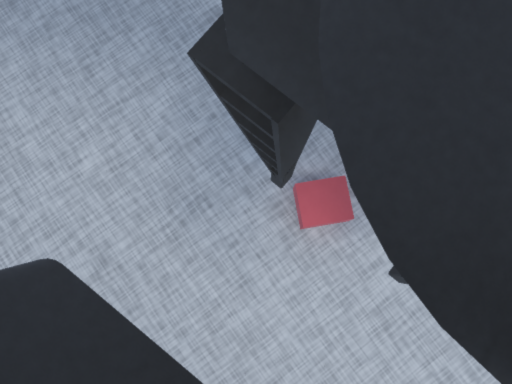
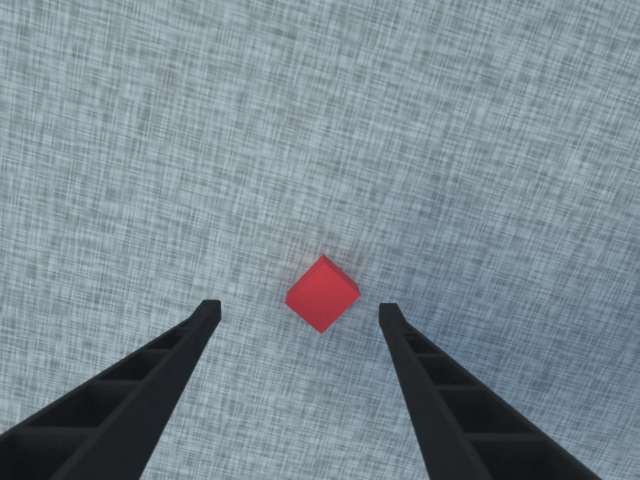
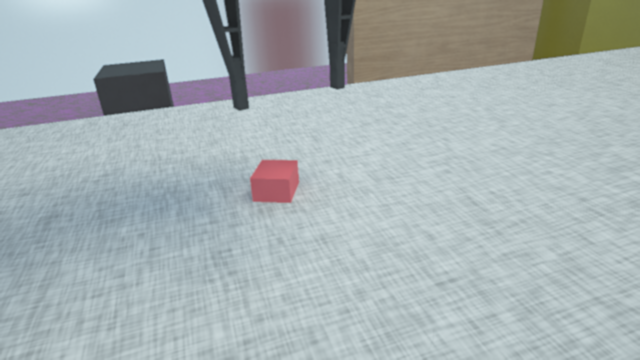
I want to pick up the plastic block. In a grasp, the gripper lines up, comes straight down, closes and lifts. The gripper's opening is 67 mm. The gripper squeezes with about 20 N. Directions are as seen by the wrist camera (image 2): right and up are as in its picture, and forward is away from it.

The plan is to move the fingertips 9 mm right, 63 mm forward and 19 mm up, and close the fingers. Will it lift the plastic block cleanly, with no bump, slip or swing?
No

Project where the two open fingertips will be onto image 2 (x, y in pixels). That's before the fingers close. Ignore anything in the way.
(265, 258) and (377, 260)
